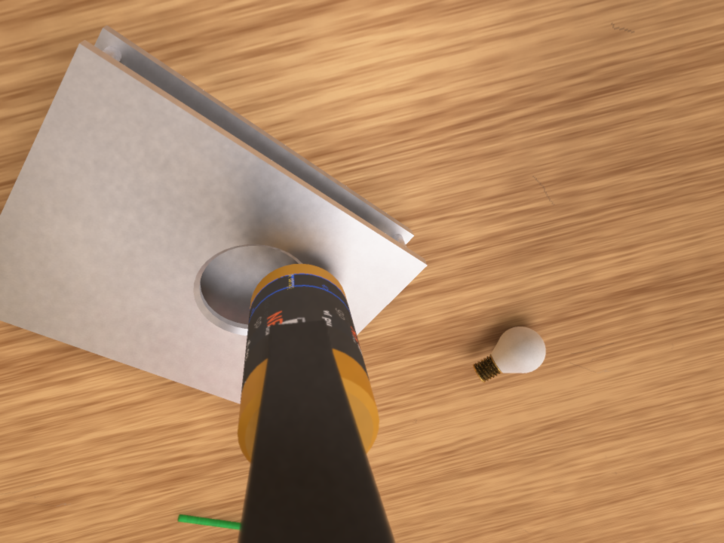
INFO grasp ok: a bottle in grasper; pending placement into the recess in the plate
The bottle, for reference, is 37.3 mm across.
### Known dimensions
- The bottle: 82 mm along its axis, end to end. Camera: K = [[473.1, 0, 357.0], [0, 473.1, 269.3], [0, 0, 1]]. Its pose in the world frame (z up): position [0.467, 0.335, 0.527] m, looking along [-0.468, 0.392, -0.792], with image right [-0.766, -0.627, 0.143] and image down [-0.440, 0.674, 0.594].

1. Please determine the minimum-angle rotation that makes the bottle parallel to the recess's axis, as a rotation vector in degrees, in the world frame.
[-9, -7, 0]
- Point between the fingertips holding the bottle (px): (303, 398)
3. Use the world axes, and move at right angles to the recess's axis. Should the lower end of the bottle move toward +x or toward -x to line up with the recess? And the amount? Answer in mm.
14 mm +x
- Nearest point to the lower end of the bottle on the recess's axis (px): (254, 306)
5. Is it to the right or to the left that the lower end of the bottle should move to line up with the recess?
Left
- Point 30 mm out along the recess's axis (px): (252, 347)
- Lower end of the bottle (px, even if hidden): (299, 304)
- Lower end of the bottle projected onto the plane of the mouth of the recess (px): (298, 292)
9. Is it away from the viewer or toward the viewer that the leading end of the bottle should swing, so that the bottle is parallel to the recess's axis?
Toward
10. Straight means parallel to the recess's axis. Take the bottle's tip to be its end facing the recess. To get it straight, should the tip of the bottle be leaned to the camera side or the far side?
Lean it 12° to the camera side.
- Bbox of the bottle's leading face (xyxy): [256, 266, 340, 340]
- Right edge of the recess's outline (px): (309, 292)
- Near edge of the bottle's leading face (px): (299, 266)
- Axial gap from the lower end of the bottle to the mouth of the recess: 8 mm
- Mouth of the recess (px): (255, 293)
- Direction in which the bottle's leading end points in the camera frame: [-0.15, -0.42, 0.89]
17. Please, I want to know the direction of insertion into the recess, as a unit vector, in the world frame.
[0.00, 0.00, -1.00]
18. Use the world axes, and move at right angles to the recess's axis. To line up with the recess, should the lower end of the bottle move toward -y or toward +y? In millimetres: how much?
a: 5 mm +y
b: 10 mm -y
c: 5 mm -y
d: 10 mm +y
d
